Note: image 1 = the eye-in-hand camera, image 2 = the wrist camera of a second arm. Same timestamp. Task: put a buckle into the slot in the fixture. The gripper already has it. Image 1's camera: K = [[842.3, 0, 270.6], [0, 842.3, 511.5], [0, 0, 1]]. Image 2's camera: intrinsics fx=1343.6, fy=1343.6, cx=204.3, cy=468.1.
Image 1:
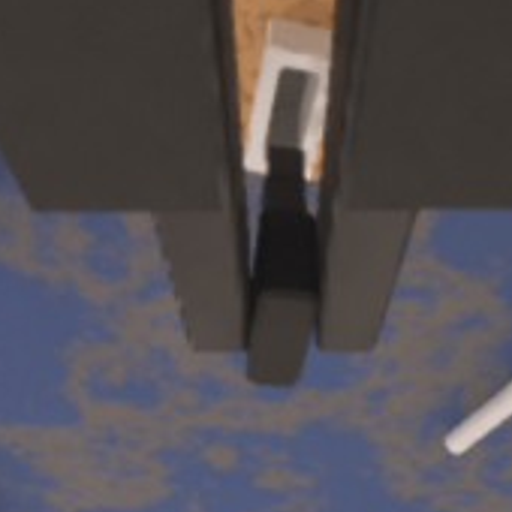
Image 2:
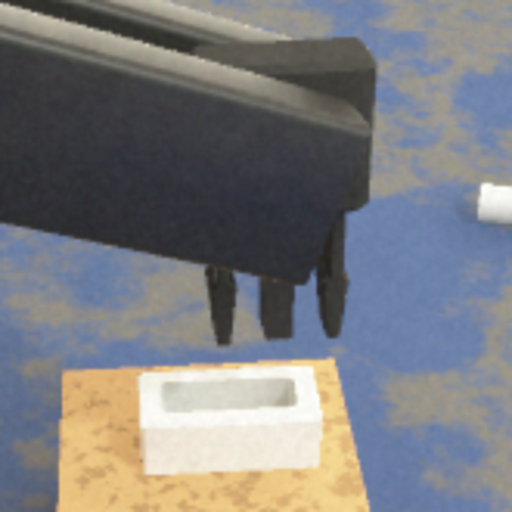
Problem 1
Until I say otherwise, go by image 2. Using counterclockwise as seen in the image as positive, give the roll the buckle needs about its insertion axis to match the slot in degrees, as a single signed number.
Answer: -3.1

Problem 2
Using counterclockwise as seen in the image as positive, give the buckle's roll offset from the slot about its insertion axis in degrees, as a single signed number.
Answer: 3.1

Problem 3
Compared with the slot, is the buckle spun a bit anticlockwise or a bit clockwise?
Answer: anticlockwise

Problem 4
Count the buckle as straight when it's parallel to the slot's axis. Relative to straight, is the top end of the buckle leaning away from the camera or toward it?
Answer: It leans 2.3 degrees away from the camera.

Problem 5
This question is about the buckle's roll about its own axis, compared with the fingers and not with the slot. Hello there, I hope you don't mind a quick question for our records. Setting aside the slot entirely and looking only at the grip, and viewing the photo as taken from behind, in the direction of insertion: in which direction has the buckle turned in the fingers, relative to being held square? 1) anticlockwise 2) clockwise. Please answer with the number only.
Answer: 2

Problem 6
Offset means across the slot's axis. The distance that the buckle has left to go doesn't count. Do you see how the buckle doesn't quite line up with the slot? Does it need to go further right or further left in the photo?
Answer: It needs to go further left.

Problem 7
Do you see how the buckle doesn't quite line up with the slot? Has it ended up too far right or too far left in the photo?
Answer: It's ended up too far right.
